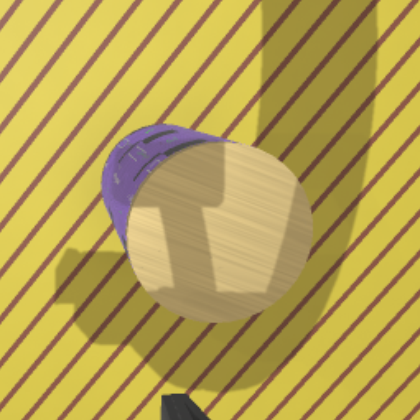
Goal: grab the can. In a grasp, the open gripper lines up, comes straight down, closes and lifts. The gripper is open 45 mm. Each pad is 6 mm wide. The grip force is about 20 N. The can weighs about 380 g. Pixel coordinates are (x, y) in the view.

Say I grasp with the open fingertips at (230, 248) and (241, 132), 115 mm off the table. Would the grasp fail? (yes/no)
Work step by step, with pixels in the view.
Way in: clear.
Between the pads: nothing. They close 5 mm short of it.
Answer: yes
